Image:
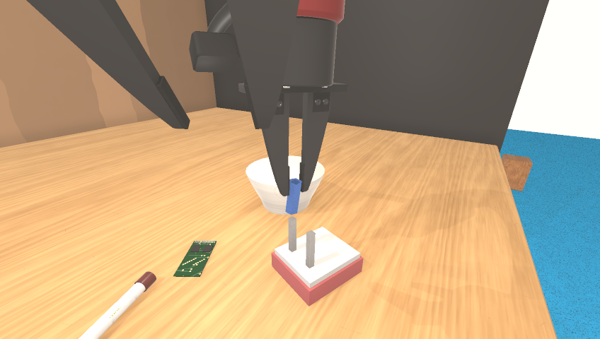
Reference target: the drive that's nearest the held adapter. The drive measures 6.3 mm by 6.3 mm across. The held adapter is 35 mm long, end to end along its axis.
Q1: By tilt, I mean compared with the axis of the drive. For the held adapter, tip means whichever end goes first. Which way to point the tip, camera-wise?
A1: Toward the camera.

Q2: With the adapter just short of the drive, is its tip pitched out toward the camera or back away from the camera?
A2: Back away from the camera

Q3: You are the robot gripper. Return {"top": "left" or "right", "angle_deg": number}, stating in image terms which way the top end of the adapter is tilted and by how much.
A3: {"top": "right", "angle_deg": 6}

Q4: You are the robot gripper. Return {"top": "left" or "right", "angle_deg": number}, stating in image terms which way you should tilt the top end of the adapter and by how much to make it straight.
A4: {"top": "left", "angle_deg": 6}

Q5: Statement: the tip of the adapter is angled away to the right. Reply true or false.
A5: false
